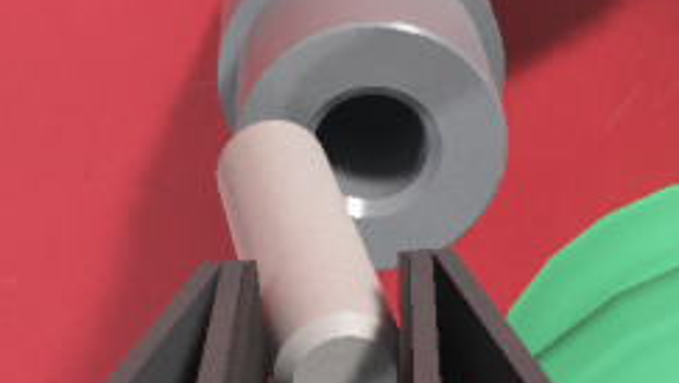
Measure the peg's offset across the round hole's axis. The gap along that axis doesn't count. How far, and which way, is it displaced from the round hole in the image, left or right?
9.2 mm left
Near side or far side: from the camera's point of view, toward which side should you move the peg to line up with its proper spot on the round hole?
Far side
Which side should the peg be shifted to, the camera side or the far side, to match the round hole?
The far side, 0.8 mm.
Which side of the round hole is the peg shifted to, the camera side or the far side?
The camera side, 0.8 mm.
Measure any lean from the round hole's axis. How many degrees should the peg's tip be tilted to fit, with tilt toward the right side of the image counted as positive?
8°
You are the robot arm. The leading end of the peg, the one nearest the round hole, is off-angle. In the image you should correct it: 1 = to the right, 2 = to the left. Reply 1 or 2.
1
